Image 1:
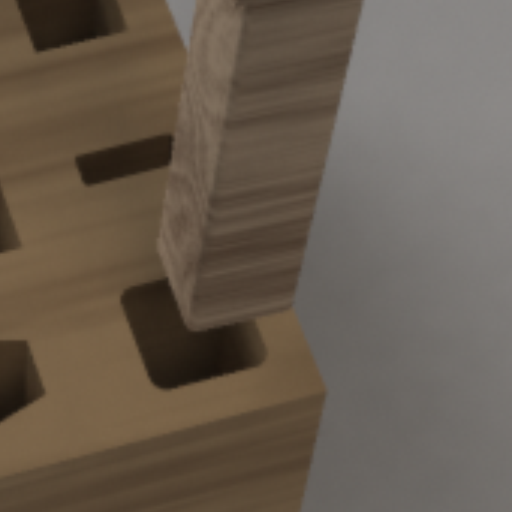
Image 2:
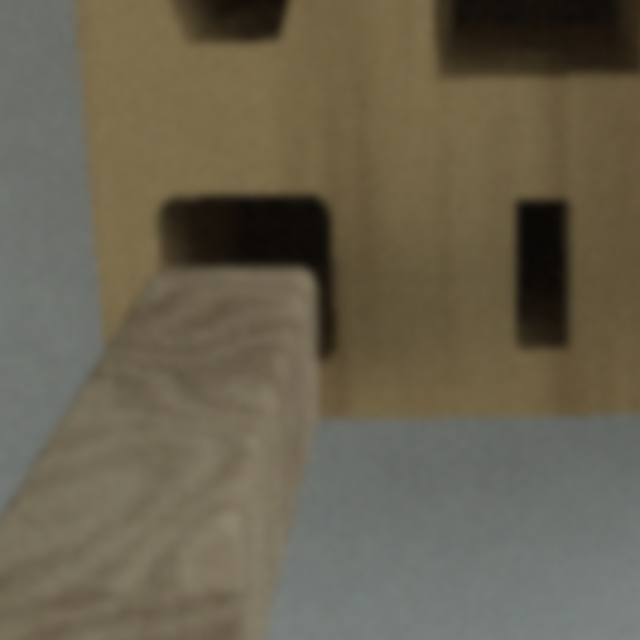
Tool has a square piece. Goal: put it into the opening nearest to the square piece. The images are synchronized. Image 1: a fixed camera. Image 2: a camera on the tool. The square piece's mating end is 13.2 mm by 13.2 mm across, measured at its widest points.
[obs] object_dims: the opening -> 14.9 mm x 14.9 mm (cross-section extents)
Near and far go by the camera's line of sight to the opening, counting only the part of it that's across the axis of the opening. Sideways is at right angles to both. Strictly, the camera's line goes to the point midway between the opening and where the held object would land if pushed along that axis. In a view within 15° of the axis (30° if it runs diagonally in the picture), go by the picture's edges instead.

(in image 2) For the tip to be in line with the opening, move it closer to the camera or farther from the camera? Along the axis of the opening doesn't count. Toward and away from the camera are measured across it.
closer
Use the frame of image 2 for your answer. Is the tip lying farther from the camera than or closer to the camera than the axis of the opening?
farther
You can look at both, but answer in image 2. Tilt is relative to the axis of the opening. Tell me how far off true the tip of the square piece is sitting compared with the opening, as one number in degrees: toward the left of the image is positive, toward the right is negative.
2.2°
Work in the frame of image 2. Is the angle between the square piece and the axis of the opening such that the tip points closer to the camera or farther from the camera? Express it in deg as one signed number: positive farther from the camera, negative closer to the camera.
-1.1
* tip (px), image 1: (224, 275)
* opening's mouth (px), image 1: (193, 326)
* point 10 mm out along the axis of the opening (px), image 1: (199, 284)
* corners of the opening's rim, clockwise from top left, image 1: (116, 290), (231, 261), (272, 362), (154, 393)
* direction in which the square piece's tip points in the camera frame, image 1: [-0.04, 0.56, 0.83]
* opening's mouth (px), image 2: (247, 281)
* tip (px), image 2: (234, 349)
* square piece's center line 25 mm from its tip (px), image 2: (188, 460)
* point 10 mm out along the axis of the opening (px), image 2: (229, 309)
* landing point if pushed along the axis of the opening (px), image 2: (251, 317)
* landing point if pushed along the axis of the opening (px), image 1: (218, 318)
